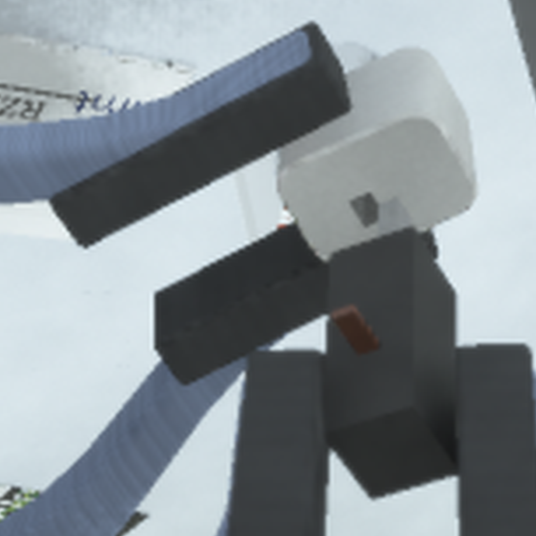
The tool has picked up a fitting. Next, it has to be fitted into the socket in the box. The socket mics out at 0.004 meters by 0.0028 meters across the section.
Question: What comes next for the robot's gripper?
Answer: Tilt the fitting's rear end 2° right and 11° to the near side, pivoting on its tip. Shift the fitting 3.1 mm left and 0.8 mm to the far side. Then guide it straight in.

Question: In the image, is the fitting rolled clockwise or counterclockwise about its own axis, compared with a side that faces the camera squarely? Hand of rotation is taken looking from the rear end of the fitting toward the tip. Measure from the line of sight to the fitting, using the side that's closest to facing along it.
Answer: Counterclockwise

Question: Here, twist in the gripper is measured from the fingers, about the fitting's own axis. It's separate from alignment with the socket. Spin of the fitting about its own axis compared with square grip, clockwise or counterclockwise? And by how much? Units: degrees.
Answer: Hard to tell from this view: probably between 0° and 30° counterclockwise. I'd look again from closer, or from another side.

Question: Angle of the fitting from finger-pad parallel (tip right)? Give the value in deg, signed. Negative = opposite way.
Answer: 0
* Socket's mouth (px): [367, 210]
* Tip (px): [395, 210]
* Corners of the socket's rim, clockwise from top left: [347, 201], [370, 191], [386, 218], [364, 228]
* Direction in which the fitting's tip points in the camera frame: [-0.03, -0.65, 0.76]
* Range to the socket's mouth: 19.2 cm
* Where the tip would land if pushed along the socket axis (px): [394, 203]
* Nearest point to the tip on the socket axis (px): [367, 217]
